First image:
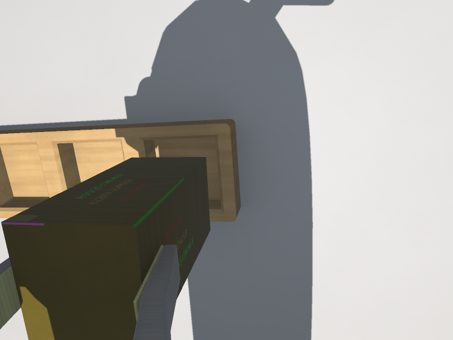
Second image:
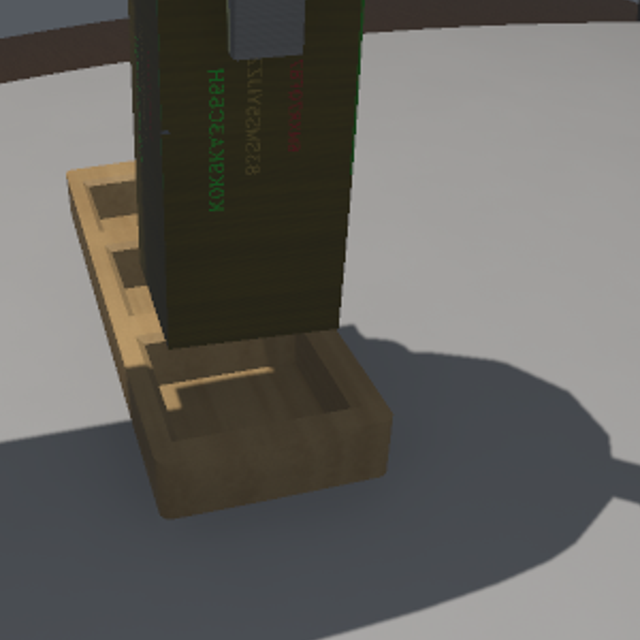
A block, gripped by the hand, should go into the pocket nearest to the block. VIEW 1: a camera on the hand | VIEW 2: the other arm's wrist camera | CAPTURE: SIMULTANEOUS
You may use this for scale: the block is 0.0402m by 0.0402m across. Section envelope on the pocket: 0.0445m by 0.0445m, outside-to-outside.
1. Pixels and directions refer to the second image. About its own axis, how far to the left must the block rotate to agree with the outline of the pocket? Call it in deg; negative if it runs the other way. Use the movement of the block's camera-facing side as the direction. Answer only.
-1
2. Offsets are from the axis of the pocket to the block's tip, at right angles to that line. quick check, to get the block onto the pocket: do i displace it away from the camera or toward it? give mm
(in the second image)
away from the camera, 3 mm
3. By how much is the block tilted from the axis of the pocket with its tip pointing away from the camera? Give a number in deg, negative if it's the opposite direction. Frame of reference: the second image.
1
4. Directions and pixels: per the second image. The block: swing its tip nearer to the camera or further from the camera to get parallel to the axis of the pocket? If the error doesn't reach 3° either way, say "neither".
neither
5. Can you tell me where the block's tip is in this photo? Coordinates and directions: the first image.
[171, 194]
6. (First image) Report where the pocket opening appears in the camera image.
[181, 176]
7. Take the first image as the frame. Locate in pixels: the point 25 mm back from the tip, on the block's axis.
[153, 211]
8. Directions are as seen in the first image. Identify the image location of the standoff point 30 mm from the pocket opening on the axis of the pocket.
[162, 193]
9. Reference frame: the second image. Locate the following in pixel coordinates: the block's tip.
[234, 294]
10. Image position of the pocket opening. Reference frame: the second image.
[242, 368]
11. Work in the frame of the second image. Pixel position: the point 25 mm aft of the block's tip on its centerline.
[235, 202]
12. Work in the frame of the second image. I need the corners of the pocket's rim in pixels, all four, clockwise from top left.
[143, 338], [295, 313], [352, 403], [178, 435]
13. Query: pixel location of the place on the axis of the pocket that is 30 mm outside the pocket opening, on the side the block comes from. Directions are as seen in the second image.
[240, 268]
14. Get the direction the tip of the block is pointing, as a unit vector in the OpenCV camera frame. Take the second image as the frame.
[0.02, 0.77, 0.64]
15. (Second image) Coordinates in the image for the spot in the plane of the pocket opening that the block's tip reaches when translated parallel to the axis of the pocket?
[236, 374]
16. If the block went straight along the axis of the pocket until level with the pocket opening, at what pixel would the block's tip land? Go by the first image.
[185, 179]
